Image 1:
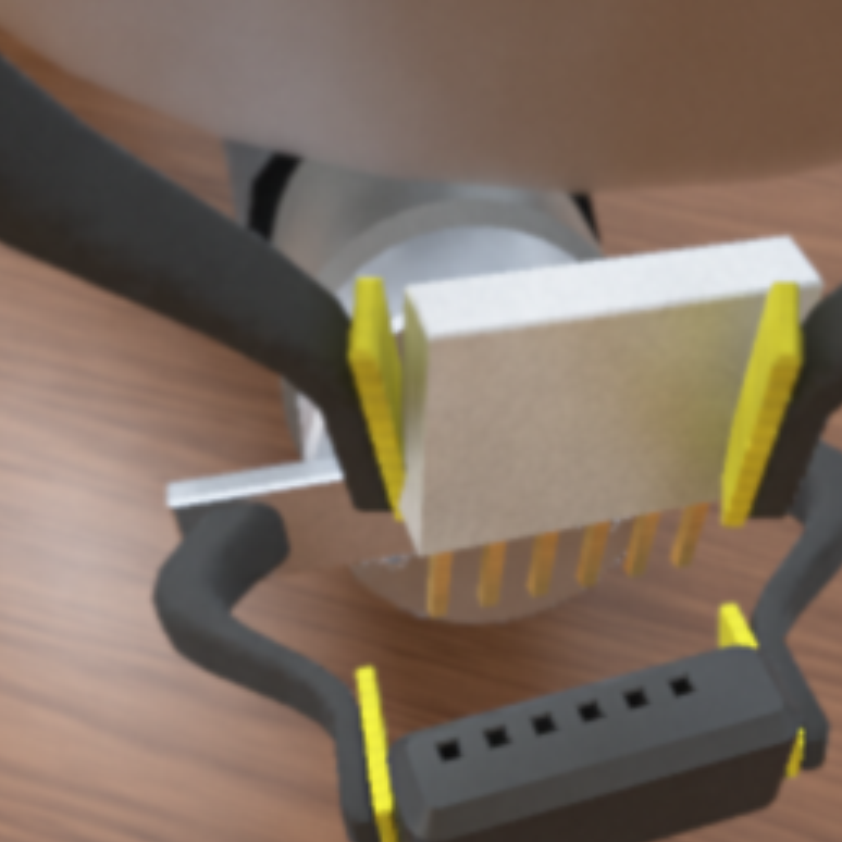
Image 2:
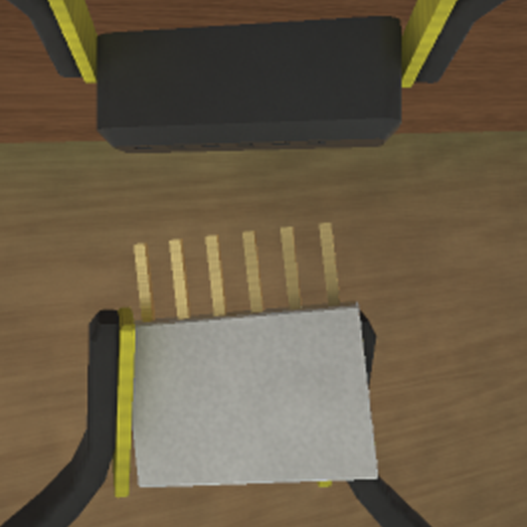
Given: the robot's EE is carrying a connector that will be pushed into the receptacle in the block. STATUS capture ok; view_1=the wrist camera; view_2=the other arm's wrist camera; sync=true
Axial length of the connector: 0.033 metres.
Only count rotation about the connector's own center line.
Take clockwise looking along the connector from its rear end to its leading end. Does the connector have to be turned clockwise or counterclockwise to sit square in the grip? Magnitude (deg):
Clockwise, 22.1 deg
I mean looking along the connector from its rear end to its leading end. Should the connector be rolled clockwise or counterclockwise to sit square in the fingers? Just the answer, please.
Clockwise
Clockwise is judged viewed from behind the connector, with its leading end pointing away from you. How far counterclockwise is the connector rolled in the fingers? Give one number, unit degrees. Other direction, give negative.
22.1
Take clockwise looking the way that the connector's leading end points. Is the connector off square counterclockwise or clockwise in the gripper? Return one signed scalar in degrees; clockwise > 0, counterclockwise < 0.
-22.1
